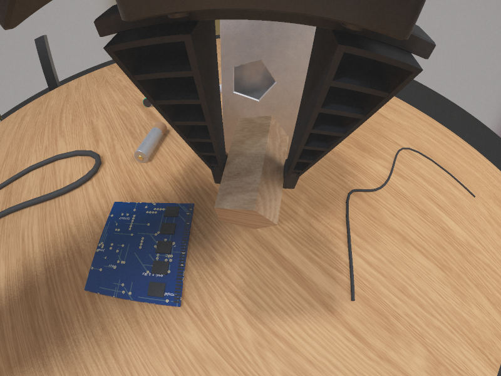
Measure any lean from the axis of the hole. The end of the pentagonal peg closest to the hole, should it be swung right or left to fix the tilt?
It should be swung left.
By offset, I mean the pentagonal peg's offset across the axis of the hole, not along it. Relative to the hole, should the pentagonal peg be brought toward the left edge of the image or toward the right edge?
It should be brought toward the left edge.
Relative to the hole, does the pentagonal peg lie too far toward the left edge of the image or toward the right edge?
It lies too far toward the right edge.
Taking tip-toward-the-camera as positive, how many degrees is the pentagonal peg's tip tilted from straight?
18 degrees
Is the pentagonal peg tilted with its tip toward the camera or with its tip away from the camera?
It's tilted 18° with its tip toward the camera.
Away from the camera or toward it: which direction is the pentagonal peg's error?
Away from the camera.
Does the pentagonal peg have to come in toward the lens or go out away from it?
in
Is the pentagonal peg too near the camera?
No
